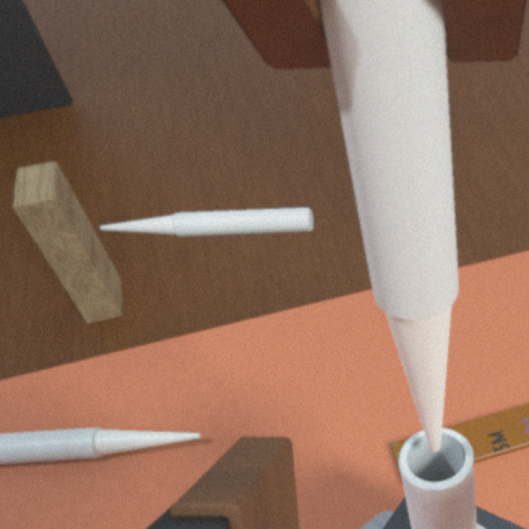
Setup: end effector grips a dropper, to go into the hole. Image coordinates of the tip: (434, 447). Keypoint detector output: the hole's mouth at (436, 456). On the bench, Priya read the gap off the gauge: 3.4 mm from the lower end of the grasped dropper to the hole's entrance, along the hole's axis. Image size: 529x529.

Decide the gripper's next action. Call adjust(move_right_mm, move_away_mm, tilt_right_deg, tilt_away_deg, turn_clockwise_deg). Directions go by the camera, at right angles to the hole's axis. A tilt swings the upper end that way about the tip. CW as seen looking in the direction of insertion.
adjust(0.0, 0.0, 0, 0, 0)
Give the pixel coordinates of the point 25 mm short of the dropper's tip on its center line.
(425, 364)
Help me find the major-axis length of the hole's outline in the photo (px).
59
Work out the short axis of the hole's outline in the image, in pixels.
49
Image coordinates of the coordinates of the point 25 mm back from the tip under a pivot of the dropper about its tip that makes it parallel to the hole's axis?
(424, 365)
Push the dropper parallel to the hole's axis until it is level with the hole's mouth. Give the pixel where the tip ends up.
(436, 456)
